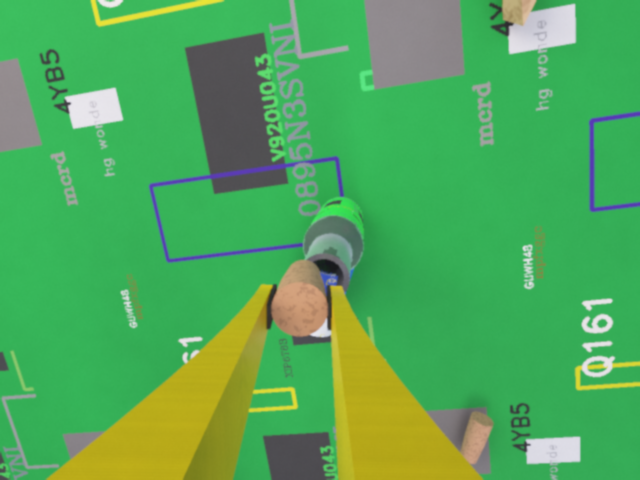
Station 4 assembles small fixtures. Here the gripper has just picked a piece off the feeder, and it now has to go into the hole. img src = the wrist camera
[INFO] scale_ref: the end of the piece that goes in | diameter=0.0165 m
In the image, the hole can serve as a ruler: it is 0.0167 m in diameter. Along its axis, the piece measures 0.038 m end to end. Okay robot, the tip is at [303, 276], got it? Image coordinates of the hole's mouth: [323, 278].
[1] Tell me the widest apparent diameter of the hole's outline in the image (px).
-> 40 px
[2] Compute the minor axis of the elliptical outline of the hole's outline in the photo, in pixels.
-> 38 px
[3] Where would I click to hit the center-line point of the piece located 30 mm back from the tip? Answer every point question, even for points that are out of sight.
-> [300, 301]
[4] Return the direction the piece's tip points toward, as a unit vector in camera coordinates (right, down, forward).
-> [-0.01, -0.18, 0.98]
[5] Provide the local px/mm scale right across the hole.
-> 2.4
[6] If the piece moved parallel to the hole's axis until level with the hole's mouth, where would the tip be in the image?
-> [305, 270]
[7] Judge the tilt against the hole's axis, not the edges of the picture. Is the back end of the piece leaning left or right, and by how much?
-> Right, 5.0°
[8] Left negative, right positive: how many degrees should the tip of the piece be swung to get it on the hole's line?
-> 5.0°
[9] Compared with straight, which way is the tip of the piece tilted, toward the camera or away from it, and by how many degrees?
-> Away from the camera, 4.5°
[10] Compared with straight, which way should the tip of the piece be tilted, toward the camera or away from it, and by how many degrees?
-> Toward the camera, 4.5°
